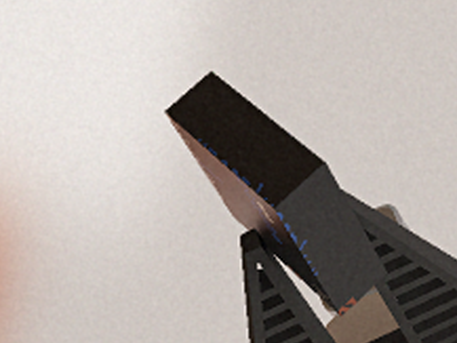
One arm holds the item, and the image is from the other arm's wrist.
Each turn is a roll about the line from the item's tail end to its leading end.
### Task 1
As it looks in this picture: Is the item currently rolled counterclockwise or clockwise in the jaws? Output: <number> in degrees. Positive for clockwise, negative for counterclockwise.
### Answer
-22.6
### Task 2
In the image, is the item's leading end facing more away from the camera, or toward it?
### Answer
Toward
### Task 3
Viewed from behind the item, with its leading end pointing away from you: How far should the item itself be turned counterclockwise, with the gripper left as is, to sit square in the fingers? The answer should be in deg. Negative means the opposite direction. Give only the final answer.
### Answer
22.6
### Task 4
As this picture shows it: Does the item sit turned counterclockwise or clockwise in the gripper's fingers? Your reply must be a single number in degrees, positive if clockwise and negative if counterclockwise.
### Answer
-22.6
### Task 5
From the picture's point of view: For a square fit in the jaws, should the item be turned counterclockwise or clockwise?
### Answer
Clockwise
